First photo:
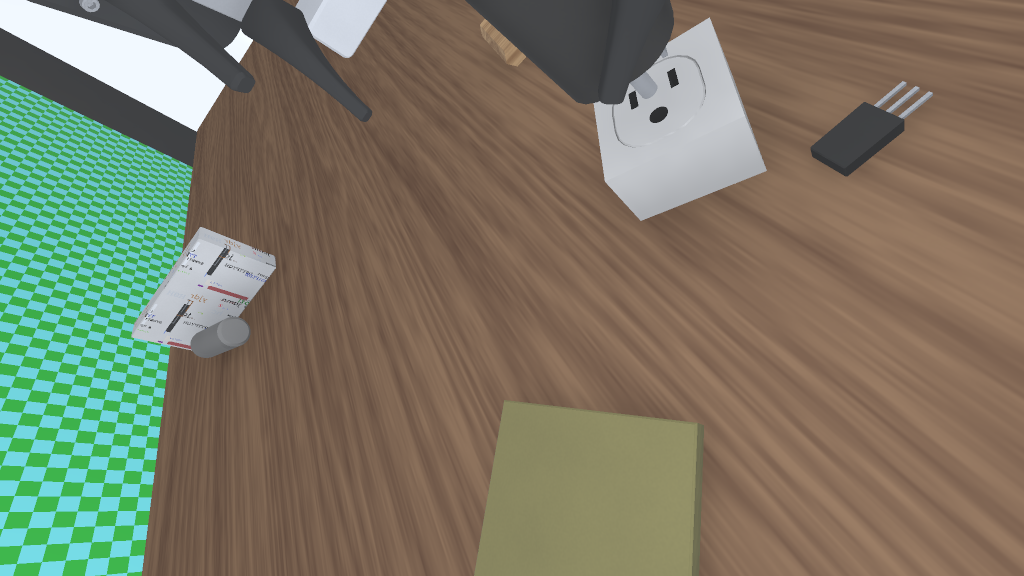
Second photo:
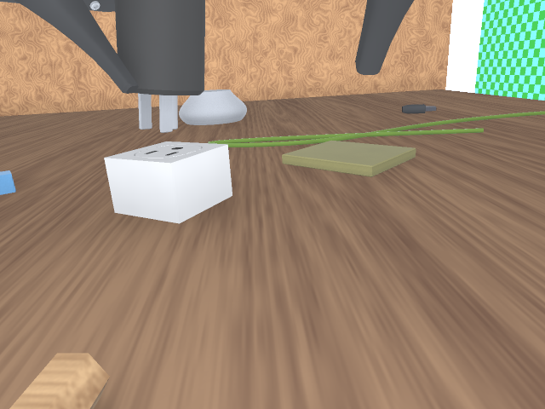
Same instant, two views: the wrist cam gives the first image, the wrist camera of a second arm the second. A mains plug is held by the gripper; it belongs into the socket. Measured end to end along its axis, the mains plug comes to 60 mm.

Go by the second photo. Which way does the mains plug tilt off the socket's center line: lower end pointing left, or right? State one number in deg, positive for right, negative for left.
-6.9
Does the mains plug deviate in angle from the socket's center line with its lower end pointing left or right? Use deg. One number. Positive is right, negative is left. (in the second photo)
-6.9
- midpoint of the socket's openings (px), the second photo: (168, 150)
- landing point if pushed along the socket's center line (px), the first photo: (659, 98)
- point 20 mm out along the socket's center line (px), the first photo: (626, 53)
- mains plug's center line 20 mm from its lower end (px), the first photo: (609, 31)
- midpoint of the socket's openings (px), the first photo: (655, 100)
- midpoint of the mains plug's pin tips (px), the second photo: (163, 129)
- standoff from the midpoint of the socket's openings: 9.8 mm
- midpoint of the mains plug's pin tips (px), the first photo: (646, 76)
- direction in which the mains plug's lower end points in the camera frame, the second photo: [-0.06, 0.95, 0.30]
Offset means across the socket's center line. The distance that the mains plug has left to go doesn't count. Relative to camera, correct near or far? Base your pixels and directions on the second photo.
Near
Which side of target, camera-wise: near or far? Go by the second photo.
Far.
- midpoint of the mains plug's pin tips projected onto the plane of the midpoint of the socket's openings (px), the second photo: (166, 150)
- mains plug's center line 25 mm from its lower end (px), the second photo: (162, 73)
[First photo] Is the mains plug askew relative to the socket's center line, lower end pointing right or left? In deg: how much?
6.0 degrees right
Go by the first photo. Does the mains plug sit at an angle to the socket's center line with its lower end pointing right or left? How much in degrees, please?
6.0 degrees right
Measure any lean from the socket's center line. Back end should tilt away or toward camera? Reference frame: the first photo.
away
